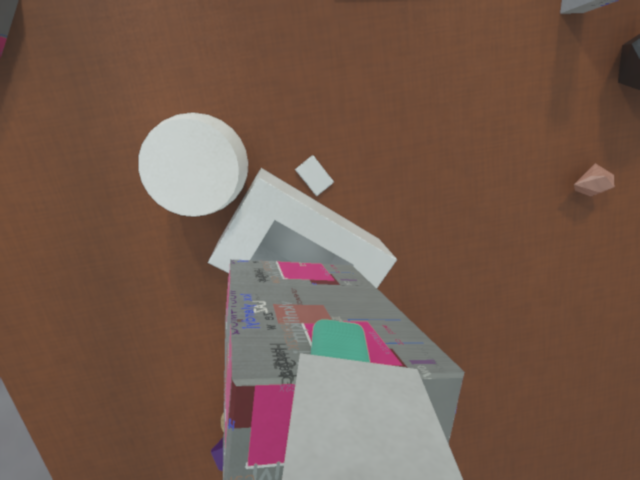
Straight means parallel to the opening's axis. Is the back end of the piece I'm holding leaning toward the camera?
Yes.
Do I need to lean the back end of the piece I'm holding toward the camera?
No.
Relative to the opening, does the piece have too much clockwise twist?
No.
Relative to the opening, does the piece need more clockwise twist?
Yes.
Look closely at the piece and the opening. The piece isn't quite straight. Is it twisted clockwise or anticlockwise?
anticlockwise
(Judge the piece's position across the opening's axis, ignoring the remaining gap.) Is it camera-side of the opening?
Yes.
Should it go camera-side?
No.
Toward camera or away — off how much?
16.3 mm toward the camera.
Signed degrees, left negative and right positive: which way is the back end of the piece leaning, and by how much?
+7°
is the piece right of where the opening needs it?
no
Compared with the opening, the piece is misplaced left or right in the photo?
Left
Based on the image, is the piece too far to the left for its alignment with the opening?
Yes
